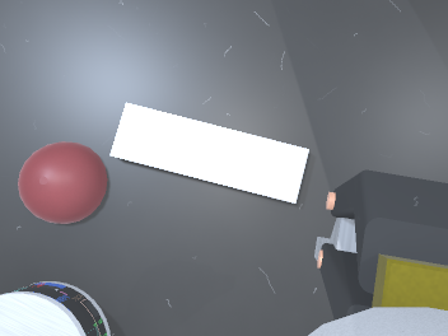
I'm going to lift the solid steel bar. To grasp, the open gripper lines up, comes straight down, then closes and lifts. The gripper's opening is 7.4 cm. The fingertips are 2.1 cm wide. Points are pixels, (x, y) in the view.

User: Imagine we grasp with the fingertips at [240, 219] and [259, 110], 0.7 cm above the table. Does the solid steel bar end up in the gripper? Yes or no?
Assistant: Yes
